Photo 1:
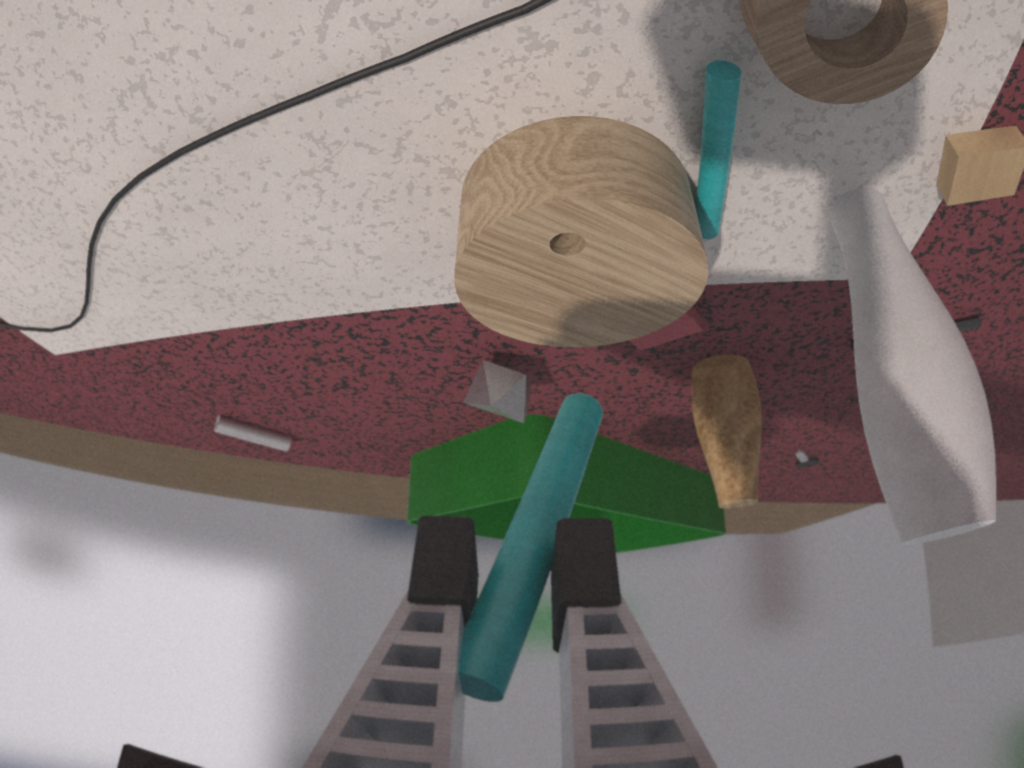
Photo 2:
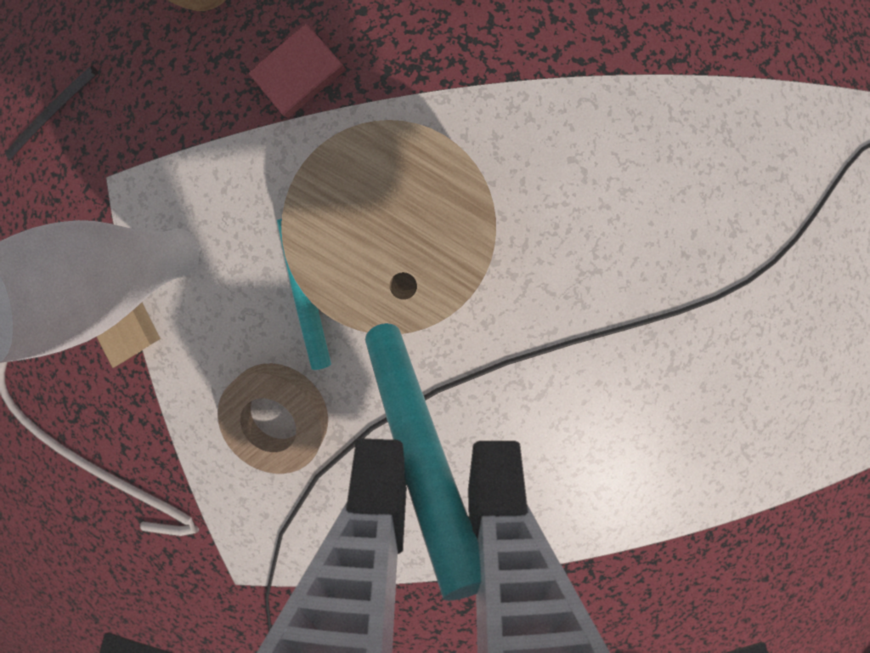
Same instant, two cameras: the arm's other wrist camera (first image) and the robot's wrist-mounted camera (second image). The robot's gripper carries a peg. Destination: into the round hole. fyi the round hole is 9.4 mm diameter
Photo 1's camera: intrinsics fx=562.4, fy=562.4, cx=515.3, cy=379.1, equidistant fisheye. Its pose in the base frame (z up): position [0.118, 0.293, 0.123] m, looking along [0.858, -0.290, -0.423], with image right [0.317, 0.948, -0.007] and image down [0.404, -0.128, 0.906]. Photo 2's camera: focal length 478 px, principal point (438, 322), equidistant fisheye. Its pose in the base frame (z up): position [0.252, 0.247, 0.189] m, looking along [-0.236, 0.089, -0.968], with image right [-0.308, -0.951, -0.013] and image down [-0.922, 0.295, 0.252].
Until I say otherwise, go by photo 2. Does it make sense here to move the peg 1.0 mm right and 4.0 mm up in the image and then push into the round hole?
Not yet. Swing the peg's back end 18° left and 27° up in the image, pivoting on its tip. Then make that move, and push it straight in.
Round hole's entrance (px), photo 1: (567, 244)
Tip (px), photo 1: (582, 410)
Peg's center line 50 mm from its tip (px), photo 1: (504, 612)
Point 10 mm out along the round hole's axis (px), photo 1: (569, 275)
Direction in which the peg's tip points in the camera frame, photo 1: [0.31, -0.56, 0.76]
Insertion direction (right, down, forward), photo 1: [0.01, -0.91, 0.42]
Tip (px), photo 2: (383, 337)
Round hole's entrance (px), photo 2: (403, 286)
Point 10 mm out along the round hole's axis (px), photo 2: (400, 291)
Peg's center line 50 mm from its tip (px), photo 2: (445, 525)
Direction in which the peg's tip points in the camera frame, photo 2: [-0.29, -0.65, 0.70]
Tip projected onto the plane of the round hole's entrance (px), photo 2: (400, 297)
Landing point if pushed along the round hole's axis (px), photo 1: (572, 234)
